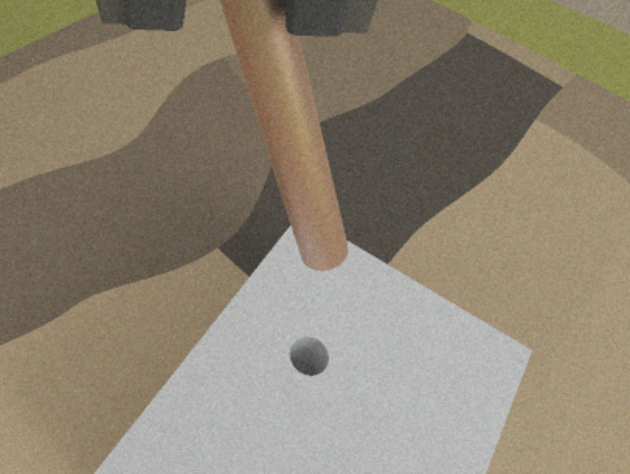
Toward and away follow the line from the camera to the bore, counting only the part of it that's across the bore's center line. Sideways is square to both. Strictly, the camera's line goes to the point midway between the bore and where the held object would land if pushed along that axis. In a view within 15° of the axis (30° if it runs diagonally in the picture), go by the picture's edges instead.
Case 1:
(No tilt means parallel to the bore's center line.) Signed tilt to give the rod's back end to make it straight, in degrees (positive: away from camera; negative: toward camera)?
-3°
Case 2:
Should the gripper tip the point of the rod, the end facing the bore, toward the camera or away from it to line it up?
Away from it
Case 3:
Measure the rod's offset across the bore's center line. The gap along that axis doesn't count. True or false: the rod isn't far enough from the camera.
False
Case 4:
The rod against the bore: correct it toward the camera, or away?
toward the camera
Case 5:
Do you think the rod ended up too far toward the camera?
No
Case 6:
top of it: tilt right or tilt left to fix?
right
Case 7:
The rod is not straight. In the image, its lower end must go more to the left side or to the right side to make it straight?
left
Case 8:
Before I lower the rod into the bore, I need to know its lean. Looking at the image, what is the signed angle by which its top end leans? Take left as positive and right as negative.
20°
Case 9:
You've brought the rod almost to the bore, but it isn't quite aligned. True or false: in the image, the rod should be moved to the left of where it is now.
False
